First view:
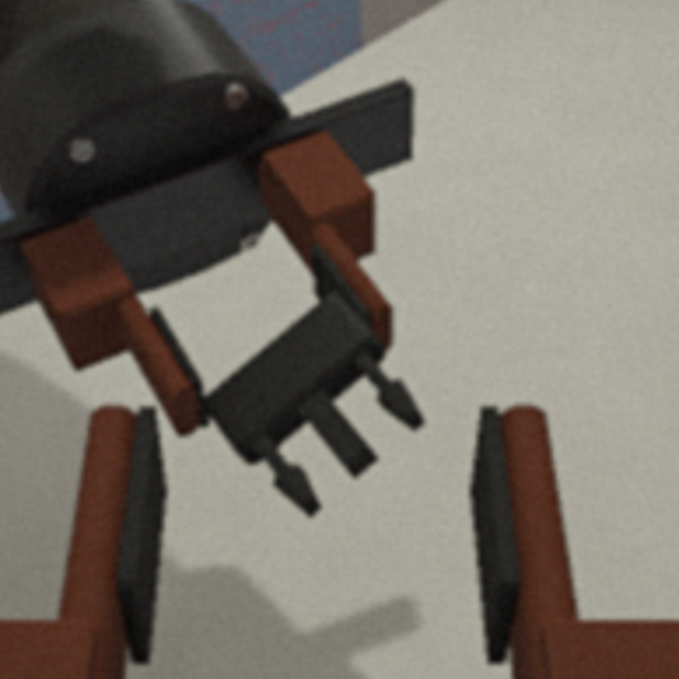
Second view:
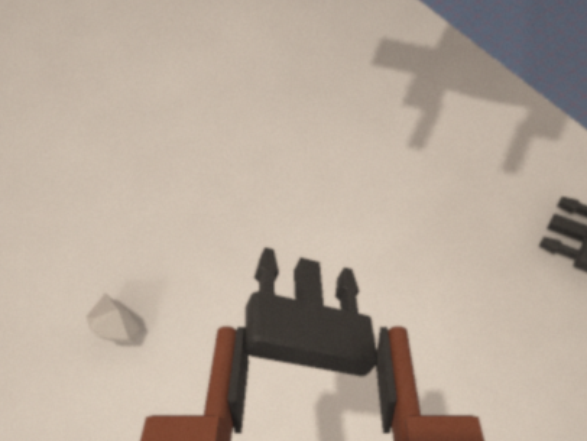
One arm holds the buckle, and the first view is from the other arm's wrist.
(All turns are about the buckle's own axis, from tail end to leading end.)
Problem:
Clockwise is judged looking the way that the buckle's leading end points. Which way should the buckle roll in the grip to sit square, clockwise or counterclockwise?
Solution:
counterclockwise
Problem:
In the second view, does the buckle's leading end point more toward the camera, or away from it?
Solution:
away
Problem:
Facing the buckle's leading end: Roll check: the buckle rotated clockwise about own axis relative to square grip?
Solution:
no
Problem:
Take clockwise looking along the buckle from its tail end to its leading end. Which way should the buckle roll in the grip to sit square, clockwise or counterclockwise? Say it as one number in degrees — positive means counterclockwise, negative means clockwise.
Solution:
22
